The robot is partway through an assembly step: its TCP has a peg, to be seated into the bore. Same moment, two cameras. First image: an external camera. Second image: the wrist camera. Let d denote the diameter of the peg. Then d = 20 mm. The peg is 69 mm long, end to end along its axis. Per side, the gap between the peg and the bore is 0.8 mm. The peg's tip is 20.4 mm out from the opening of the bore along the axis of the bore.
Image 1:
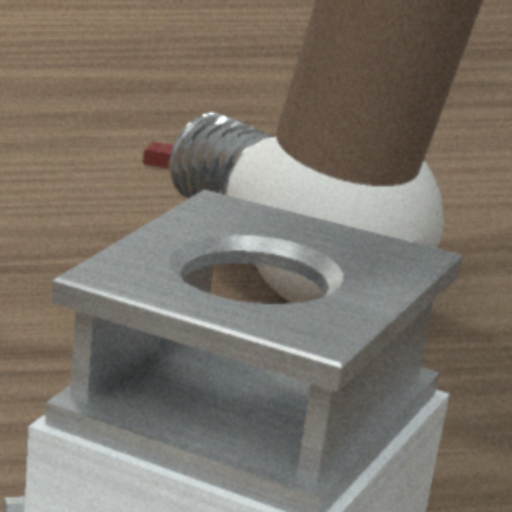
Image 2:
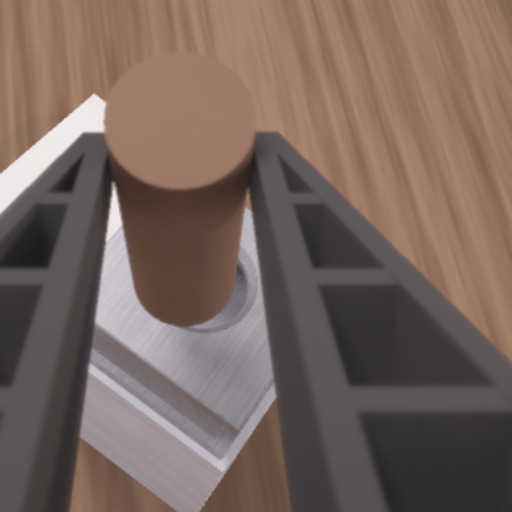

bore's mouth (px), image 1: (255, 267)
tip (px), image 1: (347, 150)
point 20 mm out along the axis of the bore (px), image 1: (272, 136)
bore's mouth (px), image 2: (201, 278)
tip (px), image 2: (183, 276)
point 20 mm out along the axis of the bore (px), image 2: (214, 237)
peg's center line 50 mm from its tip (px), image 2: (181, 174)
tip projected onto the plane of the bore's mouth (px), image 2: (172, 316)
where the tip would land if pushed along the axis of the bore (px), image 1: (326, 287)
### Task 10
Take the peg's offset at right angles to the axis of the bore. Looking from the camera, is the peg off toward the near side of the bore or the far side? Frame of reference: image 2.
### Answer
Near side
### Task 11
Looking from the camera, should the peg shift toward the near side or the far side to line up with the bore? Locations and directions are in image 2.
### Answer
Far side
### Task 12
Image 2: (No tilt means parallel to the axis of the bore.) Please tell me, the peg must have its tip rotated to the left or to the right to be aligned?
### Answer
To the left.
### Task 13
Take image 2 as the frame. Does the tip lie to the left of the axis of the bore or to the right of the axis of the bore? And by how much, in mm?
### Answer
left, 3.6 mm
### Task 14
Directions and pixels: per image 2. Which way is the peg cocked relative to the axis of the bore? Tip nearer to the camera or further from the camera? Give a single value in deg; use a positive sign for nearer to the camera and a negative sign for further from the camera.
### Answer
-9
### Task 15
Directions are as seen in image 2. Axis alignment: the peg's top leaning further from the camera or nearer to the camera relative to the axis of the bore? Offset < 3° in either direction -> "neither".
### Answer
nearer
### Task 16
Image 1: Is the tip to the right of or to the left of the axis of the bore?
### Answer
right
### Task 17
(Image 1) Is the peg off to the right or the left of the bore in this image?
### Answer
The right
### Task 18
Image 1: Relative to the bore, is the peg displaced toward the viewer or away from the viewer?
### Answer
Toward the viewer
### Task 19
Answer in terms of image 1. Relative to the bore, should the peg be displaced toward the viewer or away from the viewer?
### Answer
Away from the viewer
